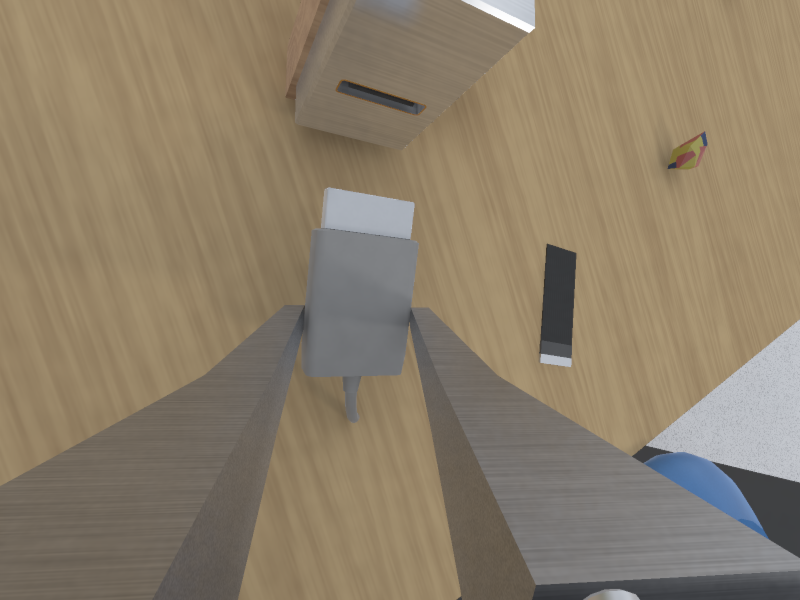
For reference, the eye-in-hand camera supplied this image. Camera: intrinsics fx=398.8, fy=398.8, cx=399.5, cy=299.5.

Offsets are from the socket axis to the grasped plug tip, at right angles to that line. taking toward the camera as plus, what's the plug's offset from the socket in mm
+2 mm
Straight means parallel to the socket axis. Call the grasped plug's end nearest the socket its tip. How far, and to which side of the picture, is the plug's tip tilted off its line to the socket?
5° to the right
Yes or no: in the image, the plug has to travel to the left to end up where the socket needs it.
No
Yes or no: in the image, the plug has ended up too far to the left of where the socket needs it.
Yes
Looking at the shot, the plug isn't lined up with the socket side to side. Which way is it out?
Left
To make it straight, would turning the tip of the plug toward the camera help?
No
